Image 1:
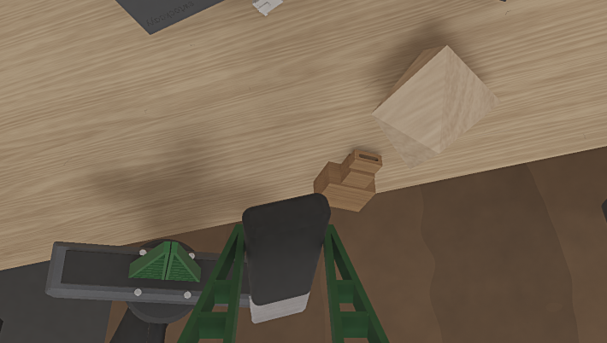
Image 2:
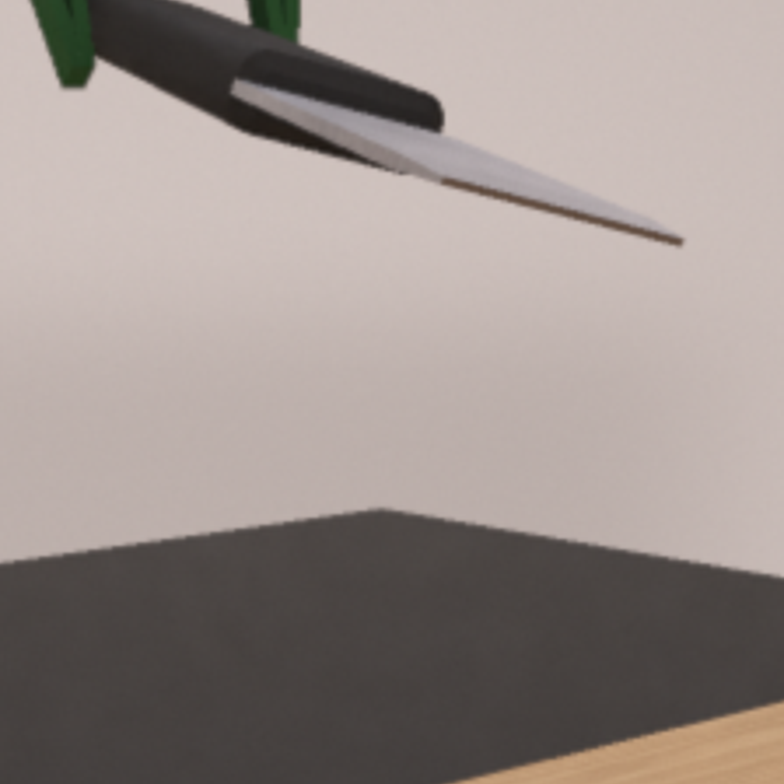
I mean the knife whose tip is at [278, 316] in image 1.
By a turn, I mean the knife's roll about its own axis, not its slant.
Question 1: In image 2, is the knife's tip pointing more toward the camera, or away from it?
toward

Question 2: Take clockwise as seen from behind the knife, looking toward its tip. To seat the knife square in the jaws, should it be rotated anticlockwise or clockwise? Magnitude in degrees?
14° clockwise

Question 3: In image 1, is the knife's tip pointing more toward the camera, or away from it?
away
